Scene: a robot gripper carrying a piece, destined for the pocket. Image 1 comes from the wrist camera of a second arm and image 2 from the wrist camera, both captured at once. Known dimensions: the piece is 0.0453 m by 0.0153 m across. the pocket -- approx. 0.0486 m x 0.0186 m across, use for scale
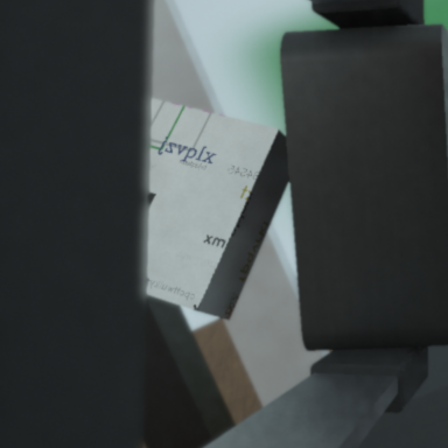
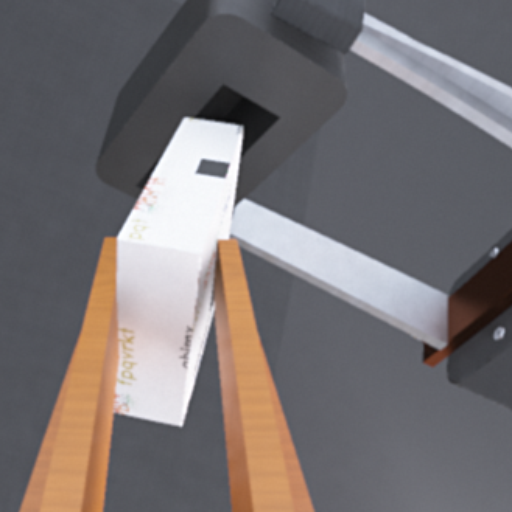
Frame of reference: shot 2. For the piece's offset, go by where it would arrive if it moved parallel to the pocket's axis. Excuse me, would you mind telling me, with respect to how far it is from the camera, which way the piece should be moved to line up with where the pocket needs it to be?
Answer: Nearer the camera
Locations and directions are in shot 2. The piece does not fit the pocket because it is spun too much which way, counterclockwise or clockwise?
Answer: counterclockwise
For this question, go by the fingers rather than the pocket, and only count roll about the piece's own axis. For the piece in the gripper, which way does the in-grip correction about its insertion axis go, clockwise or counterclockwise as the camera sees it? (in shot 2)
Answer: counterclockwise
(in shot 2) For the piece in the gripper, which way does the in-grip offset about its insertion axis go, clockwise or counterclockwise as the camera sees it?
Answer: clockwise
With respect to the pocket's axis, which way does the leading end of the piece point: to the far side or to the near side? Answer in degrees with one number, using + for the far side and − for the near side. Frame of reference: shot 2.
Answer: 18.6
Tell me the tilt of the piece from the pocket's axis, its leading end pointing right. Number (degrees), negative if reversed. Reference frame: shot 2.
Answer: 6.0
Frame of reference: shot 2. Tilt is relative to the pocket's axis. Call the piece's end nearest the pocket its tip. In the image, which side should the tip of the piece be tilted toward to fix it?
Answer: Left
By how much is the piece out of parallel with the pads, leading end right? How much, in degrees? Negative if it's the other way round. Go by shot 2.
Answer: 11.7
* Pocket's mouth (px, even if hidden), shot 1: (316, 212)
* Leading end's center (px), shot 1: (254, 223)
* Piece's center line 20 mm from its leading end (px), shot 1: (185, 204)
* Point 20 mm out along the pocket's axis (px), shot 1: (237, 216)
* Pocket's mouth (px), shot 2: (203, 153)
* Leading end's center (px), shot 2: (205, 198)
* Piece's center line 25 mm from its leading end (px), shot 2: (188, 245)
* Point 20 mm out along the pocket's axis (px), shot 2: (195, 204)
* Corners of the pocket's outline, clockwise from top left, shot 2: (223, 83), (280, 117), (187, 212), (135, 186)
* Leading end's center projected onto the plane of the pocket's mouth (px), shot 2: (210, 161)
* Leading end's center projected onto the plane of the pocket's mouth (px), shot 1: (313, 221)
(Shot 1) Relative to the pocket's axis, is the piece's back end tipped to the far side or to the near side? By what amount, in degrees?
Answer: 10.7° to the far side
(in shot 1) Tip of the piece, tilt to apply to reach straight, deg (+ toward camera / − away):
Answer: -10.7°
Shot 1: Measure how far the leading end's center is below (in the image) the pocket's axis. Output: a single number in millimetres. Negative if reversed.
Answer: 2.1
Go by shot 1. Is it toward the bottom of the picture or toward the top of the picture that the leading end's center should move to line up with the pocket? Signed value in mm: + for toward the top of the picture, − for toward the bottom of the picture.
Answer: 2.1
